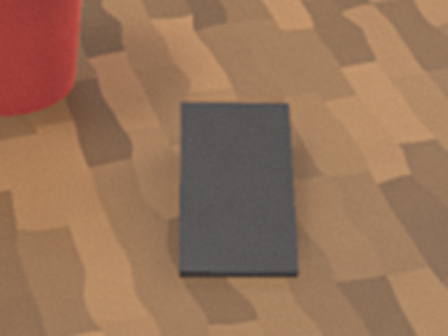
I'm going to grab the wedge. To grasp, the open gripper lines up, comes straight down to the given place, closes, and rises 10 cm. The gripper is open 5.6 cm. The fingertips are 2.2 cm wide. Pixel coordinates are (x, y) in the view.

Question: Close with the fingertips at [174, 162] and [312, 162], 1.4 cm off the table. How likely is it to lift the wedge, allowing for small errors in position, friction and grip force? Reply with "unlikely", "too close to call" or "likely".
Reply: likely
